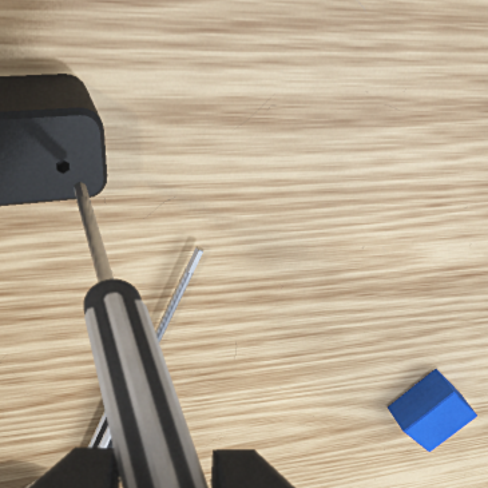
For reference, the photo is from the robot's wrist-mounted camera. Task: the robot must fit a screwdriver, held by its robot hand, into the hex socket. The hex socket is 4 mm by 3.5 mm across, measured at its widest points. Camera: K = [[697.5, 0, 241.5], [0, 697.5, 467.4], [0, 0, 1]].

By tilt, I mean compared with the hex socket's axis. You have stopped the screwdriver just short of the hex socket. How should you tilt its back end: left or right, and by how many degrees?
Right, 2°

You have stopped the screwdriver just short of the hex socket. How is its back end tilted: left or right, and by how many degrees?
Left, 2°

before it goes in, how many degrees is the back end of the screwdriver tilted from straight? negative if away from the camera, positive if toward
+6°

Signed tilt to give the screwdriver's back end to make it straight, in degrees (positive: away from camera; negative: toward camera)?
+6°

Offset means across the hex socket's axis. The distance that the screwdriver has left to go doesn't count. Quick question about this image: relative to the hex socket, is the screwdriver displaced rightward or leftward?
It's displaced rightward.

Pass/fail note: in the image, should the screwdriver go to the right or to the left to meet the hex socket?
To the left
